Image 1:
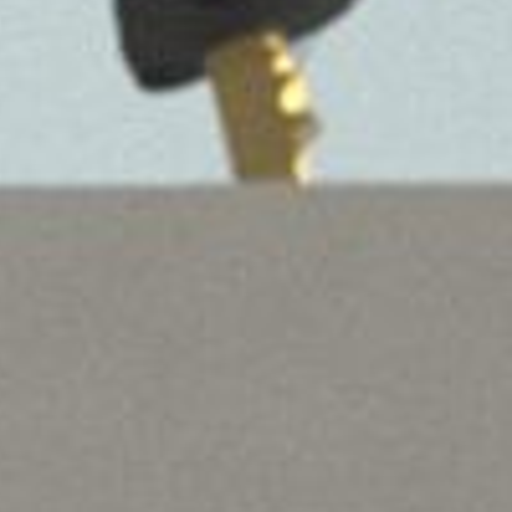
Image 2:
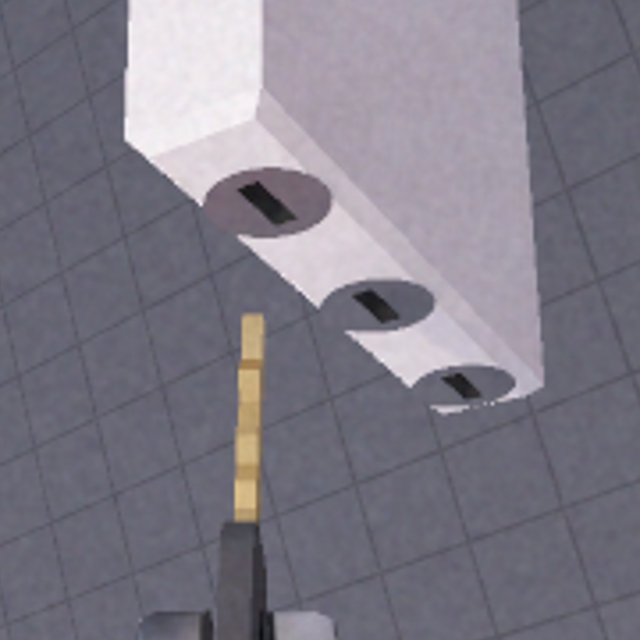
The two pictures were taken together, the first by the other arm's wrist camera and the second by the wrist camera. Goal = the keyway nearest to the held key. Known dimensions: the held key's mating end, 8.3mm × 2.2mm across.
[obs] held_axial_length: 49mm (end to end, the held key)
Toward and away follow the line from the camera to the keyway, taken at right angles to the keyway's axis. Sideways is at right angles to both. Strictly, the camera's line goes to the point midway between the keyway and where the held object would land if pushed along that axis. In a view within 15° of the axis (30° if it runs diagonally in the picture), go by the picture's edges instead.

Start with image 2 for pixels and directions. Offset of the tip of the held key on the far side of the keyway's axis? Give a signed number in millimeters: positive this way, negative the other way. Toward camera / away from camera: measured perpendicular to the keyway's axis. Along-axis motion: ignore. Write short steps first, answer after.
Image 2: tip at (253, 319), keyway at (267, 204)
Image 1: tip at (287, 184), keyway at (319, 260)
Let g be the gap along the axis, d the offset away from image 2's camera, and s the offset to the right in image 2
s ≈ -1.5 mm
In image 2 it looks 12.1 mm out along the axis: 0.85 g + 0.53 d = 12.1
In image 1 it looks -0.8 mm across the axis (right is positive): -0.98 d - 0.2 s = -0.8
Solving: g = 13.5 mm, d = 1.1 mm
Answer: 1.1

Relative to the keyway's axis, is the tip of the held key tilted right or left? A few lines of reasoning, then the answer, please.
Tip at (253, 319)
30 mm back along its center line: (244, 585)
If it were straight, that would be at (253, 584)
The difference has a component of 8.6 px left
At about 9.89 px/mm, that's 8.6 / 9.89 = 0.9 mm
Its rear end leans asin(0.9 / 30) = 2° that way, so its tip points right
Answer: right

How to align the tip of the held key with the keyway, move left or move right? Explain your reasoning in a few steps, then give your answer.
Tip at (253, 319), keyway at (267, 204)
Gap along the axis ≈ 13.6 mm
Pushed straight in, it lands at (254, 210)
Its miss has a component of 13.6 px left
Scale that way ≈ 9.06 px/mm
Offset = 13.6 / 9.06 = 1.5 mm
Answer: right

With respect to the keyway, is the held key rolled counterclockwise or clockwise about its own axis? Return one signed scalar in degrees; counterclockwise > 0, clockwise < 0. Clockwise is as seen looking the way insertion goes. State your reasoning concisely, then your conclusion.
Across its tip, its midline runs from (243, 319) to (263, 319)
Matched to the keyway, that would run from (245, 321) to (262, 317)
So it's rolled about 26° clockwise
Answer: -26
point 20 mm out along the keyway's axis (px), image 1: (282, 126)
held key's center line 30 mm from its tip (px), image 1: (241, 24)
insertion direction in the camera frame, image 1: [-0.05, 0.57, -0.82]
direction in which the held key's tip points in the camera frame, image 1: [-0.06, 0.55, -0.84]
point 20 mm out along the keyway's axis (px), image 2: (267, 368)
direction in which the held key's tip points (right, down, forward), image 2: [0.06, -0.95, 0.31]
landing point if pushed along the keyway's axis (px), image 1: (313, 279)
